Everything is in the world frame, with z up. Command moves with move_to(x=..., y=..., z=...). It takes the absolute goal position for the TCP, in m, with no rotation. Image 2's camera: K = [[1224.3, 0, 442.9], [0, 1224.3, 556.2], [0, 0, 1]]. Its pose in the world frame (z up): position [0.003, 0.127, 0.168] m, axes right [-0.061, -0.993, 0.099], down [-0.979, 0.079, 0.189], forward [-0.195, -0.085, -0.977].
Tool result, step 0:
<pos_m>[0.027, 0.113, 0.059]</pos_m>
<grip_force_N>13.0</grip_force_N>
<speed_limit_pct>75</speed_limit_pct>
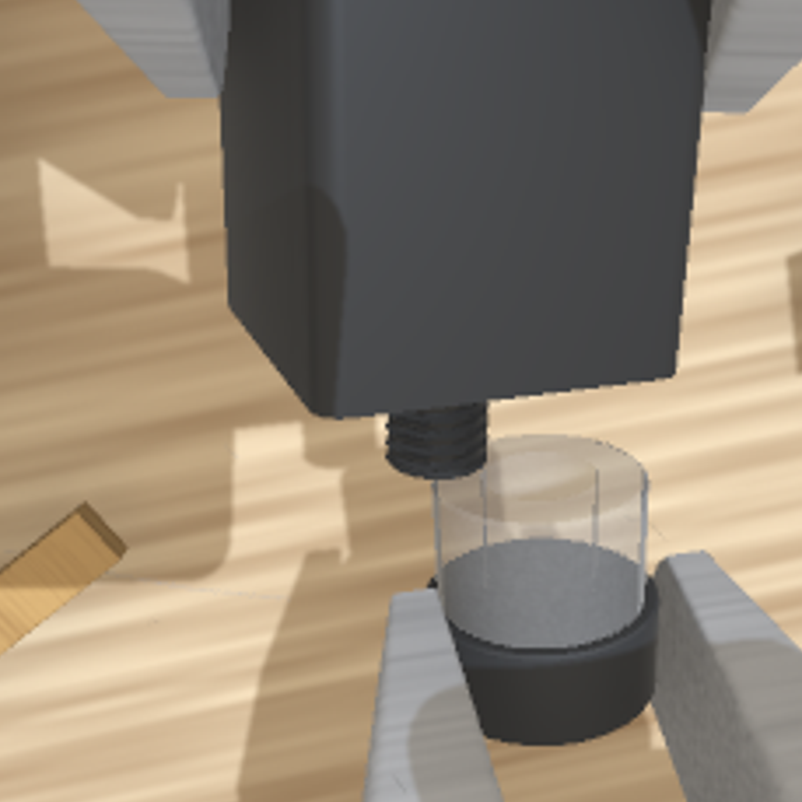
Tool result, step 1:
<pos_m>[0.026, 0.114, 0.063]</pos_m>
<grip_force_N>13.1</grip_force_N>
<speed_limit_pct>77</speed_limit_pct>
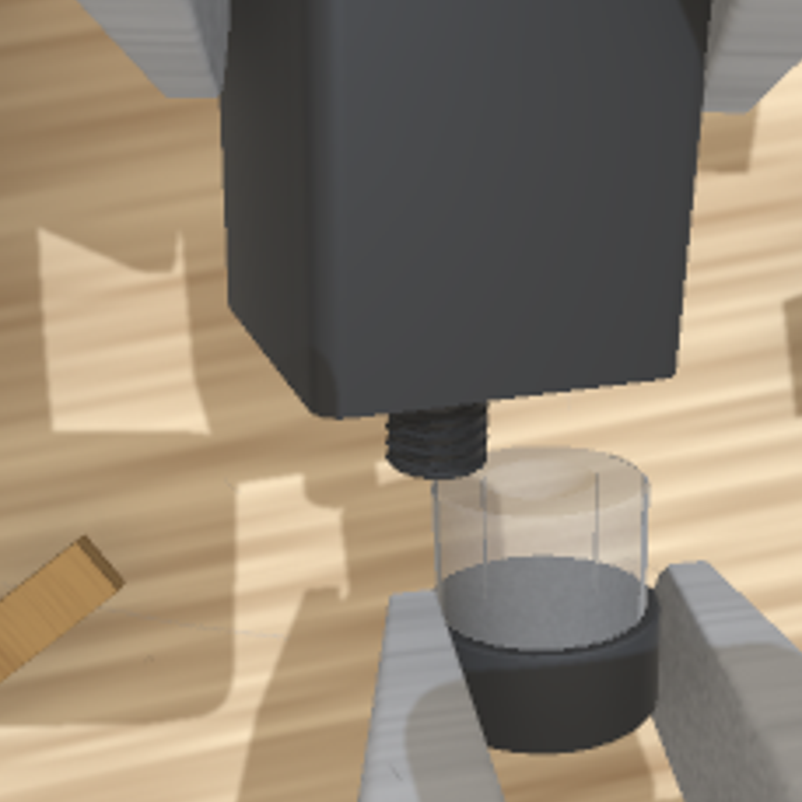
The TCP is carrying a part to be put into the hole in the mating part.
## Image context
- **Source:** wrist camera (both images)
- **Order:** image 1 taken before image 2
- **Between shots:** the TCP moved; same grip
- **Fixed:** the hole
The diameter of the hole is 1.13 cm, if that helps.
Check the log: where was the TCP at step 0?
[0.027, 0.113, 0.059]
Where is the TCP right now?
[0.026, 0.114, 0.063]
